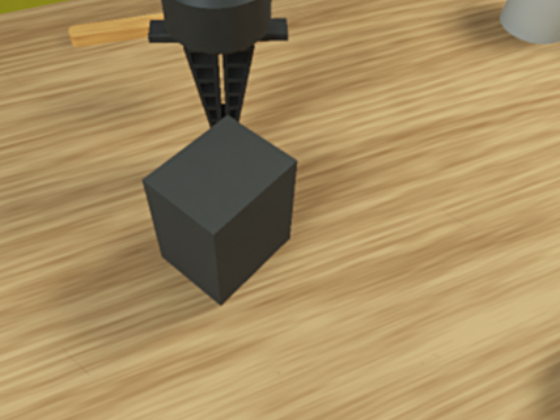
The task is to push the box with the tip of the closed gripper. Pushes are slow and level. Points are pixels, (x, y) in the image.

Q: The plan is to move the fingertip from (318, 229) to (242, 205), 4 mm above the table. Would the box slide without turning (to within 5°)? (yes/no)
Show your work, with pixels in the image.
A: In the image, it goes mostly left.
The center of mass is at (224, 212). Projected to the push's height, it's at (226, 244).
The push's line passes above the center of mass.
Pushing left, above the center of mass, turns it counterclockwise.
Answer: no
